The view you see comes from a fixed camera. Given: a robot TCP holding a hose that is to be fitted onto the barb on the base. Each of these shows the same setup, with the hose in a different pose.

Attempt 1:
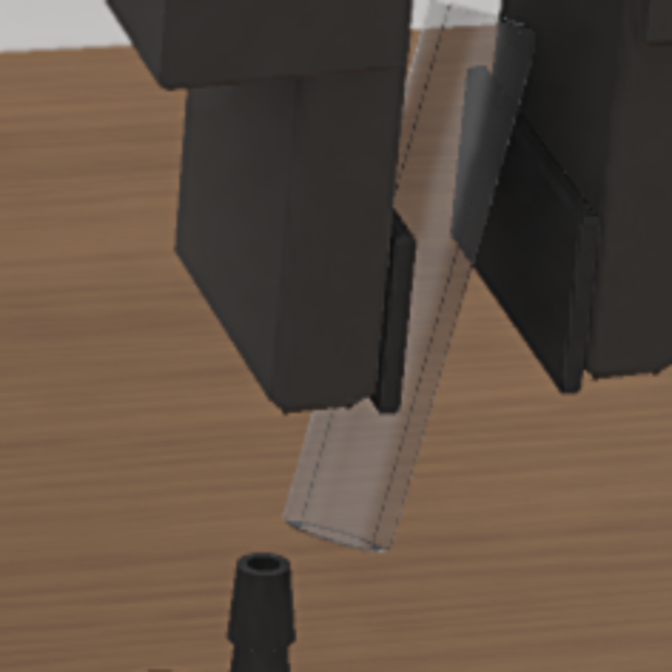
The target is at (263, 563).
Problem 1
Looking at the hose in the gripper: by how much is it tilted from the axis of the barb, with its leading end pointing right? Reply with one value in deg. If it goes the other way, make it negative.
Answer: -13.8

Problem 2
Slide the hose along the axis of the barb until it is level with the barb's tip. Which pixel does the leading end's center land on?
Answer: (333, 590)

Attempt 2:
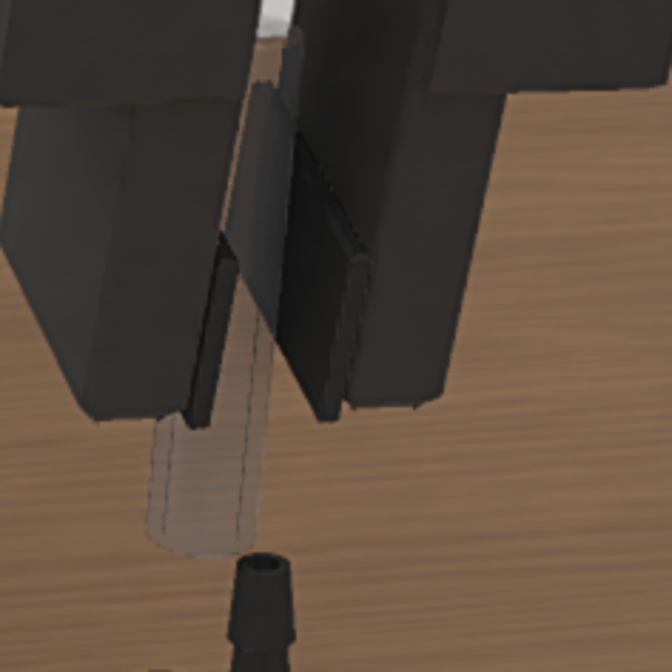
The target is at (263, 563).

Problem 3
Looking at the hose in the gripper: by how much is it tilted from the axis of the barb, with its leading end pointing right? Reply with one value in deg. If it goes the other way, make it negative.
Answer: -3.4

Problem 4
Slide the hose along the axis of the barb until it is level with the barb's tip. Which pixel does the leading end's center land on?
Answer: (199, 550)

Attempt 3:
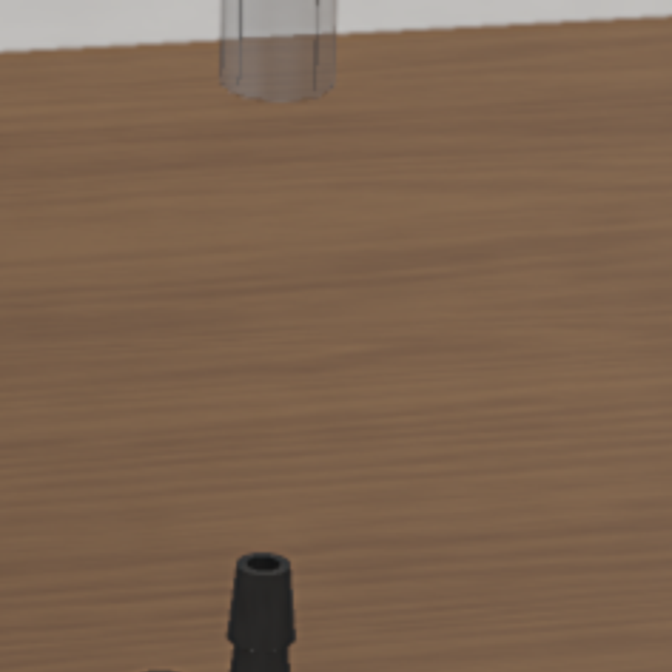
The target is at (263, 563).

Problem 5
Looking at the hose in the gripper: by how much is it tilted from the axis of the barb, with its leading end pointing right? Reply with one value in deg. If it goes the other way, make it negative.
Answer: 0.6

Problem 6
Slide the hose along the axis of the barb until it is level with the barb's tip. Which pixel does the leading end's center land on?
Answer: (261, 564)

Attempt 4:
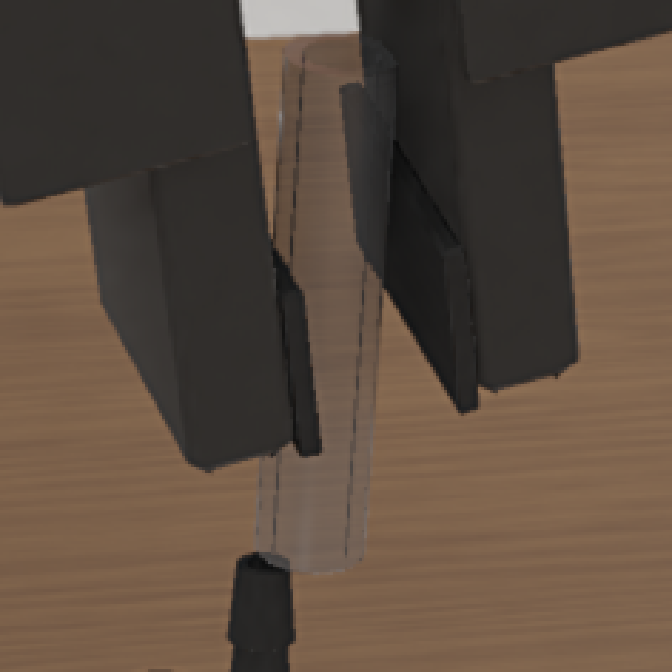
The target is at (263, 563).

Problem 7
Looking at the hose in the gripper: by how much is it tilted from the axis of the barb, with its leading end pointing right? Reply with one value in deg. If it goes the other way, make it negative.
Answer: -1.4

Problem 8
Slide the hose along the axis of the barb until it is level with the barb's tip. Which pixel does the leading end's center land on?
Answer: (309, 554)

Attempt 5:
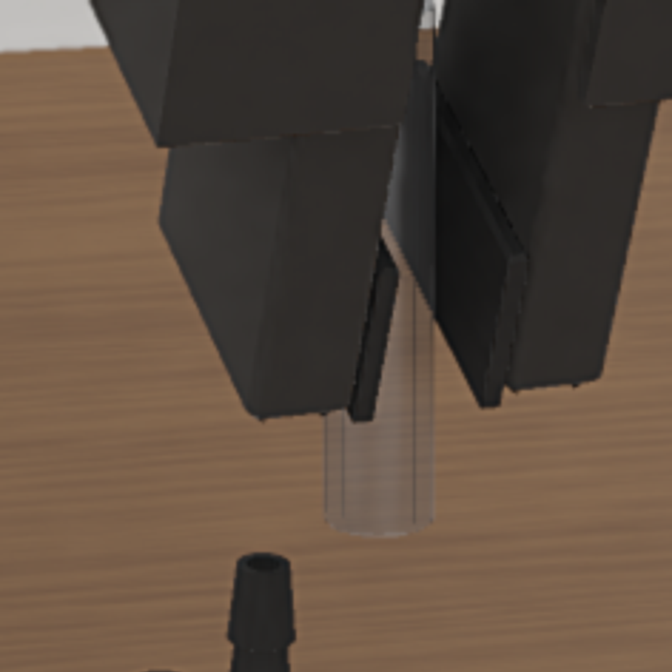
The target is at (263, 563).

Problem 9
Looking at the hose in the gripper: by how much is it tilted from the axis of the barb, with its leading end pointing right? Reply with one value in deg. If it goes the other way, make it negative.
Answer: 2.1

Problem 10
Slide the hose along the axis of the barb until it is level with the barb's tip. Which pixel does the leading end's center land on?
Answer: (378, 530)

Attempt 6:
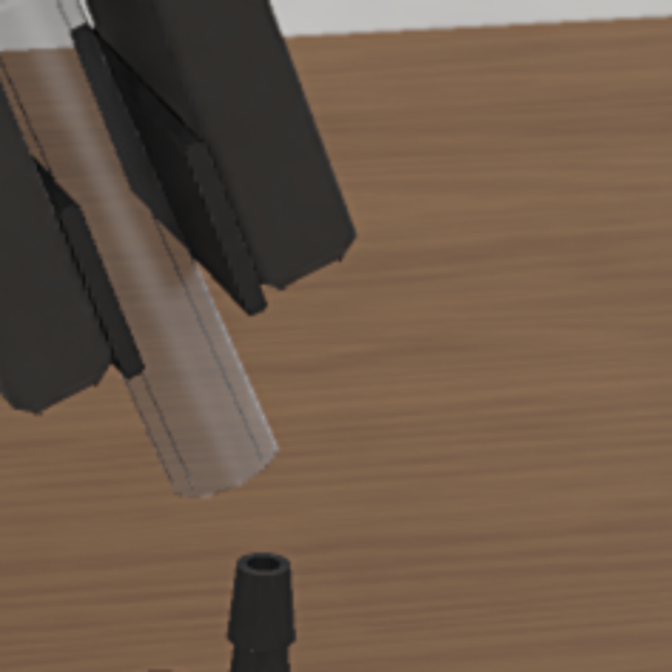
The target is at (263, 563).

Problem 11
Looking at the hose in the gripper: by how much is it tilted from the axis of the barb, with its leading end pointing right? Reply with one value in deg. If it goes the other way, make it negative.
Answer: 24.2

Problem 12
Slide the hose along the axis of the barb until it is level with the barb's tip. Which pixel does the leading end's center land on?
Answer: (223, 574)

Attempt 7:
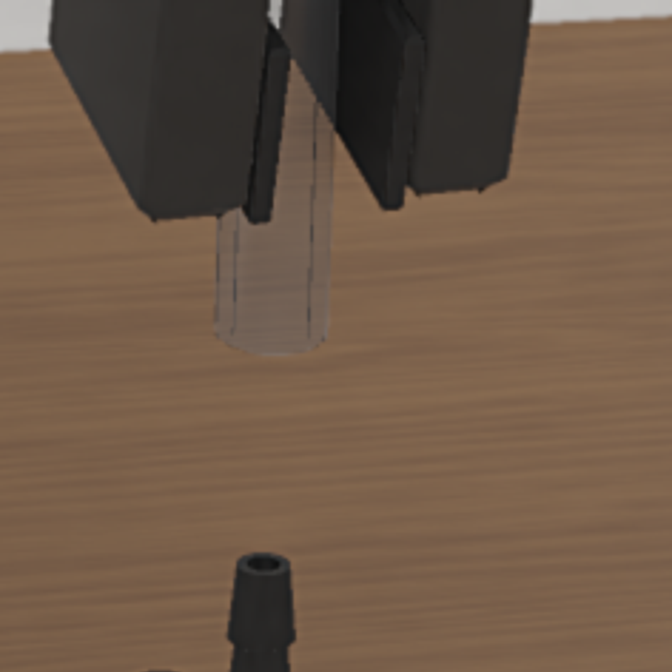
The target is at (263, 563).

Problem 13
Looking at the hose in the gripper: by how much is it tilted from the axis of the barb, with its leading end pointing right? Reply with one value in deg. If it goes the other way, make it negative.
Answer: 0.0

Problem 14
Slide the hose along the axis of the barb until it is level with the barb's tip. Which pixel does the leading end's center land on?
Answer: (263, 563)

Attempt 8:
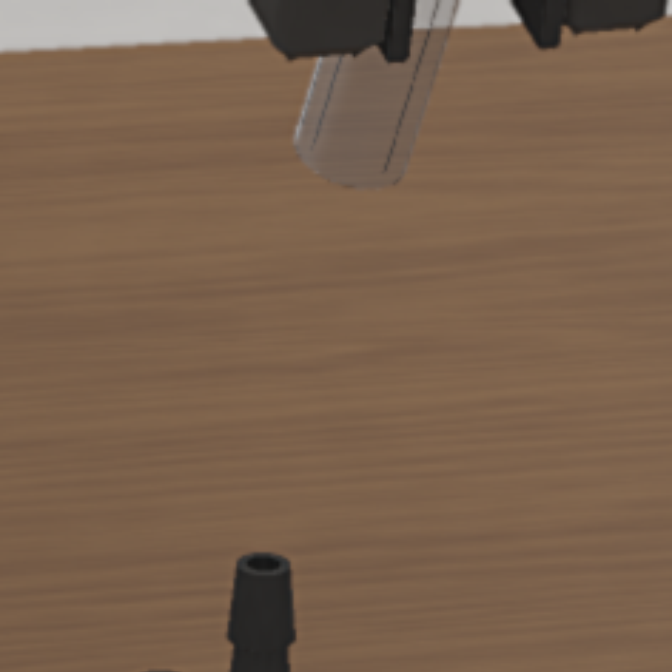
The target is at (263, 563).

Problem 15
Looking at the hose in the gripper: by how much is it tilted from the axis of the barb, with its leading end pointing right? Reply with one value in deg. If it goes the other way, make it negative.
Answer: -12.7

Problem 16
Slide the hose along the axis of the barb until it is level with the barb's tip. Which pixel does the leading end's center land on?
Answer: (333, 592)
